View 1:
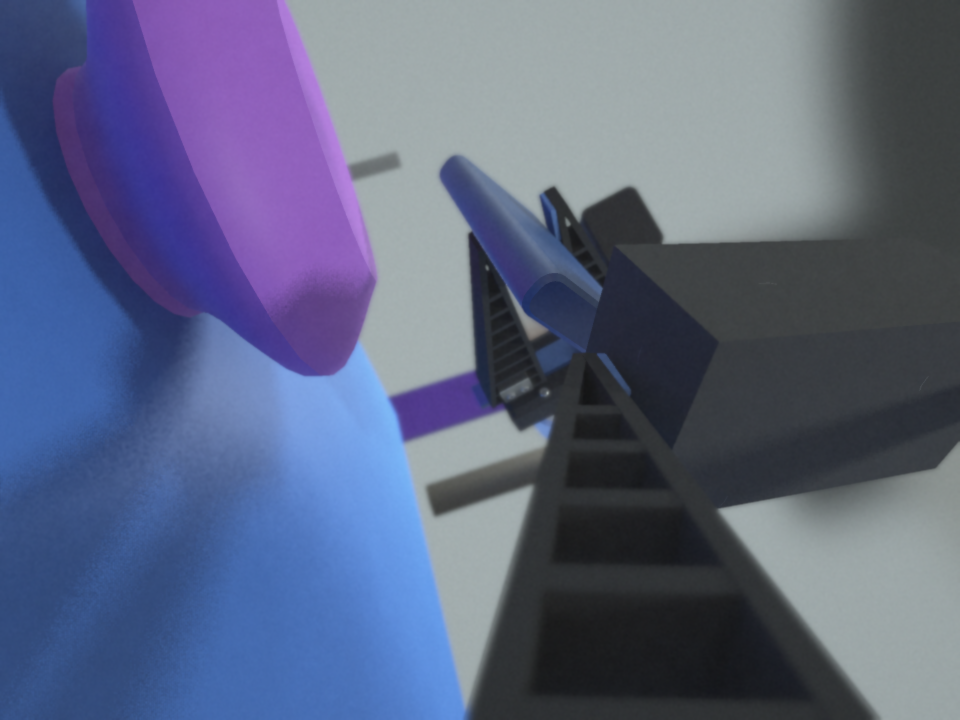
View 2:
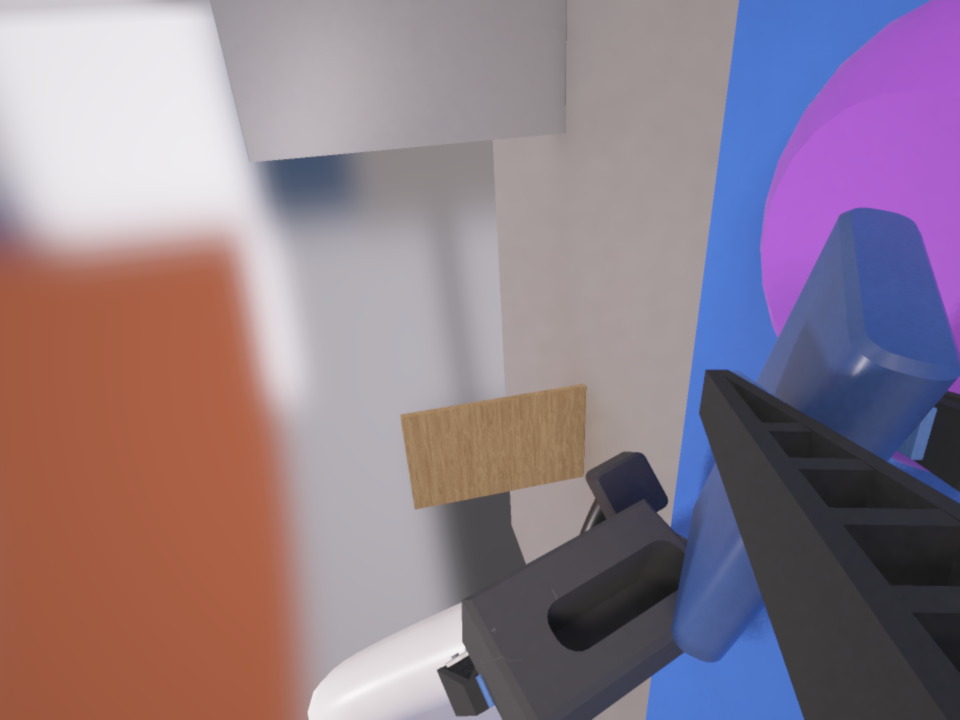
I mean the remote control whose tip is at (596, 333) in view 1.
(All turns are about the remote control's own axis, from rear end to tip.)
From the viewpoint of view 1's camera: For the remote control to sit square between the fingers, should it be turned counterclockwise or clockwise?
Clockwise
